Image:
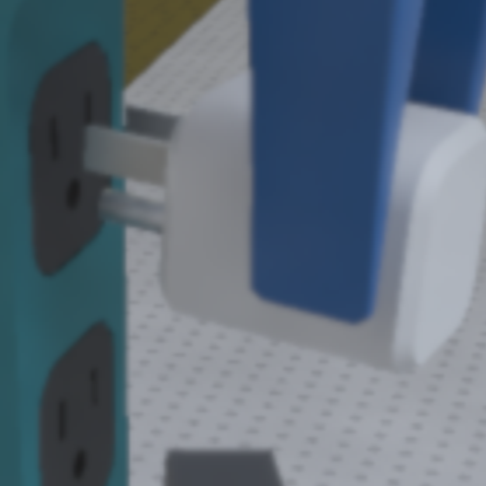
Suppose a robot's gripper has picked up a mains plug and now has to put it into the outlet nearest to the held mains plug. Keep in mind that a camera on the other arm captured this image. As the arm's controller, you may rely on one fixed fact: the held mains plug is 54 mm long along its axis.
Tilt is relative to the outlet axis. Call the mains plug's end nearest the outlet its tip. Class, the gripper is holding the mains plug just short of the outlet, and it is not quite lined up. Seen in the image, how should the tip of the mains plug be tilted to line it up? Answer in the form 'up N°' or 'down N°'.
down 6°

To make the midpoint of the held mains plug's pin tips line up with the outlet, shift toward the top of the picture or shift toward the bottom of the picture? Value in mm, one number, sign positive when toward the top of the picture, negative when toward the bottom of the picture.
0.8

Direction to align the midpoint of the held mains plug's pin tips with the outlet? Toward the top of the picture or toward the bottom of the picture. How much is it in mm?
up, 0.8 mm

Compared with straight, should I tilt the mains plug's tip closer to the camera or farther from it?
Closer to the camera.

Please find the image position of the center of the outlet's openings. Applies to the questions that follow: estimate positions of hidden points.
(72, 158)

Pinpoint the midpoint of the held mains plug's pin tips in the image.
(104, 166)

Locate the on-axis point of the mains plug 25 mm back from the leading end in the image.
(258, 203)

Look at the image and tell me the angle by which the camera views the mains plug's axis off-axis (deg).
64°

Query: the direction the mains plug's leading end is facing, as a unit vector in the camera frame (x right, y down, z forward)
[-0.82, -0.24, 0.52]

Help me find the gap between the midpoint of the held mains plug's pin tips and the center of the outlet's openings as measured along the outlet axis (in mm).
5.4 mm

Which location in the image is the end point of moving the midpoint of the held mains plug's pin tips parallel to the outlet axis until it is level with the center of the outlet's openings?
(70, 162)

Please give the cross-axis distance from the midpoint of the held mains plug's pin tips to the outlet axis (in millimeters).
0.9 mm
